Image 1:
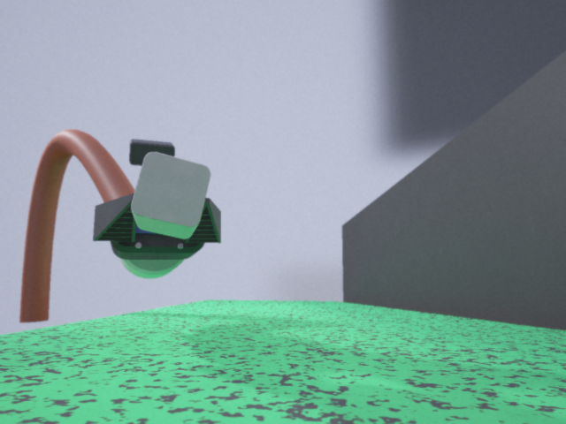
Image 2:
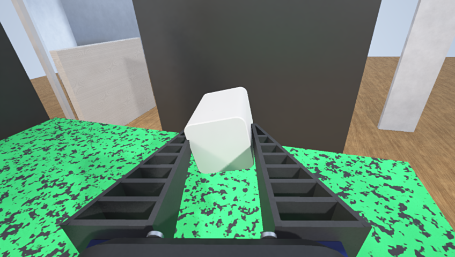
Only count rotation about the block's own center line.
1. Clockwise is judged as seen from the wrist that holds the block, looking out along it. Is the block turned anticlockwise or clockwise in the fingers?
anticlockwise
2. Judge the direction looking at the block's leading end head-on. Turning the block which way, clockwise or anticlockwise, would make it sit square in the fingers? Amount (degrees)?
12 deg anticlockwise
